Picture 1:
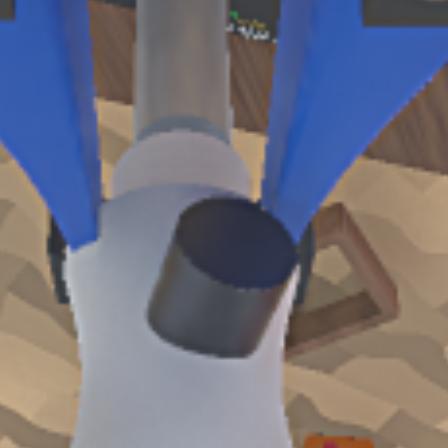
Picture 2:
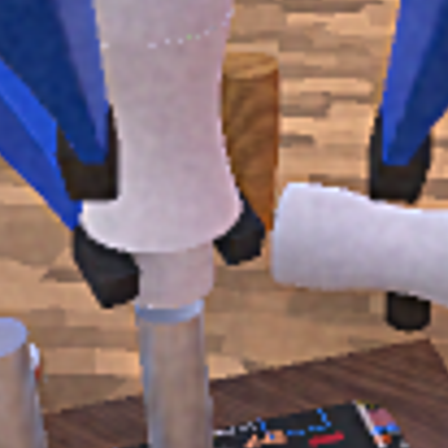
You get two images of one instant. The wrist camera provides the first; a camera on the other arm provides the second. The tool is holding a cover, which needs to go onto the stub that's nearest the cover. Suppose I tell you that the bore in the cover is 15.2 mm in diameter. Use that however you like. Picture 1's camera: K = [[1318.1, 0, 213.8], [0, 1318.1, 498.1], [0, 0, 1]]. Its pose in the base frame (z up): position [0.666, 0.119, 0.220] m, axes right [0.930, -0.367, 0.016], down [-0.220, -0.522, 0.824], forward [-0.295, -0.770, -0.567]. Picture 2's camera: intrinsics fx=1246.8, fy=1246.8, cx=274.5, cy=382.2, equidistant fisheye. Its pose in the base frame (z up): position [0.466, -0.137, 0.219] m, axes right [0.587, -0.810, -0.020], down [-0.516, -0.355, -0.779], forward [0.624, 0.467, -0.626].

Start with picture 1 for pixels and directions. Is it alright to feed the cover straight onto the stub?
Yes. It's lined up and straight, so slide it straight on.
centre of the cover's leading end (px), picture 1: (181, 184)
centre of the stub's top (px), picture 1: (182, 154)
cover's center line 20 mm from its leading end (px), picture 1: (181, 290)
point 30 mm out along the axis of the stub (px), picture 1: (182, 313)
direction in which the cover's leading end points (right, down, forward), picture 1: [-0.02, -0.82, 0.57]
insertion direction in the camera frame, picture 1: [-0.02, -0.82, 0.57]
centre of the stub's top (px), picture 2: (168, 303)
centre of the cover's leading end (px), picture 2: (166, 281)
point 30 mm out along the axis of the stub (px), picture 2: (157, 174)
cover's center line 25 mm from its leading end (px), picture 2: (157, 171)
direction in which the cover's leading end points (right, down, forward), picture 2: [0.02, 0.78, 0.63]
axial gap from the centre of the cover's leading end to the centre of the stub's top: 5.7 mm
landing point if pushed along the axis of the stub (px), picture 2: (168, 305)
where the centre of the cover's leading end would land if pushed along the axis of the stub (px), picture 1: (181, 156)
